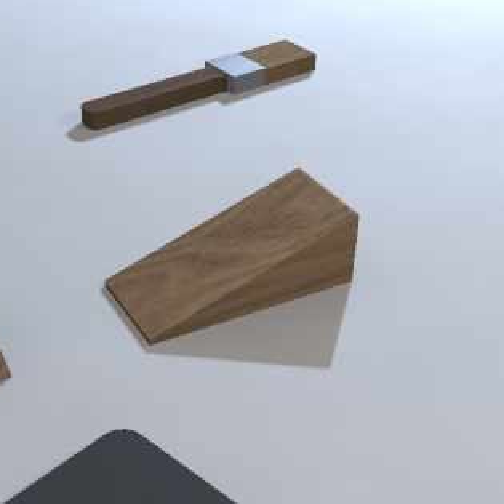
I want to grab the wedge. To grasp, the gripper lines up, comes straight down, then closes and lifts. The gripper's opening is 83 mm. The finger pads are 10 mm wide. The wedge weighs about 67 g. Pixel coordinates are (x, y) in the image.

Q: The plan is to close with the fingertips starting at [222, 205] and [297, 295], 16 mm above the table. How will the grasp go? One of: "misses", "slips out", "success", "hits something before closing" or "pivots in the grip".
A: success
